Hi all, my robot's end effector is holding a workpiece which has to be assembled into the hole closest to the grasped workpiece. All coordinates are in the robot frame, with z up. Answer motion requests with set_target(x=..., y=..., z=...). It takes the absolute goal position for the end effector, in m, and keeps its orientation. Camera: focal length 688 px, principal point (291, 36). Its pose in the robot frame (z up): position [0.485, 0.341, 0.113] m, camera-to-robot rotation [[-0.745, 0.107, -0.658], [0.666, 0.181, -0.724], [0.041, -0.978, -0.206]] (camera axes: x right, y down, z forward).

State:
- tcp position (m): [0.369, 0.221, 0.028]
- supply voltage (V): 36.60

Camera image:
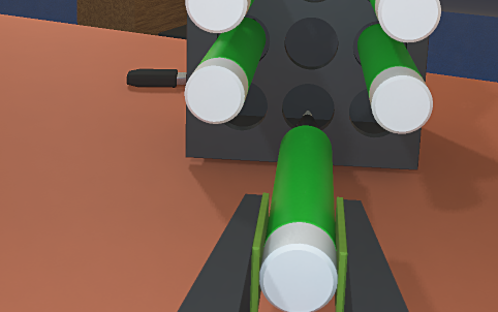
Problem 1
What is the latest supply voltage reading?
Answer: 36.60 V
